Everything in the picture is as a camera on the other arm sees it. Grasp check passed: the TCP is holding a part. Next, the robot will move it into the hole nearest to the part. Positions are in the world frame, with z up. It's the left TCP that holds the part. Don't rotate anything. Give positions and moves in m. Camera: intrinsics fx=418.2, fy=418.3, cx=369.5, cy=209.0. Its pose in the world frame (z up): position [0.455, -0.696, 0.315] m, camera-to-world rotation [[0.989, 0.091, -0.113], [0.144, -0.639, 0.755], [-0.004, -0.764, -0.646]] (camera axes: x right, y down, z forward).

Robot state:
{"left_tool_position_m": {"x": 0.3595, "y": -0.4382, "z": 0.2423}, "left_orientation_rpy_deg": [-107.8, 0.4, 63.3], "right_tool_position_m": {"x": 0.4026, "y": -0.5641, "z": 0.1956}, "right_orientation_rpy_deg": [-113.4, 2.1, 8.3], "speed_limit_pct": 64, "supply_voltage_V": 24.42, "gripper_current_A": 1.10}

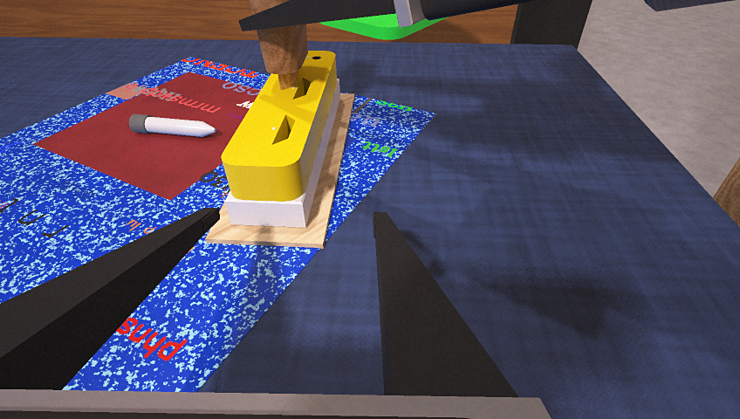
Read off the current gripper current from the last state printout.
1.10 A
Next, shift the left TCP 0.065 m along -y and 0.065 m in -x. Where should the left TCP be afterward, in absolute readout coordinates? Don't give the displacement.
{"x": 0.2945, "y": -0.5032, "z": 0.2423}
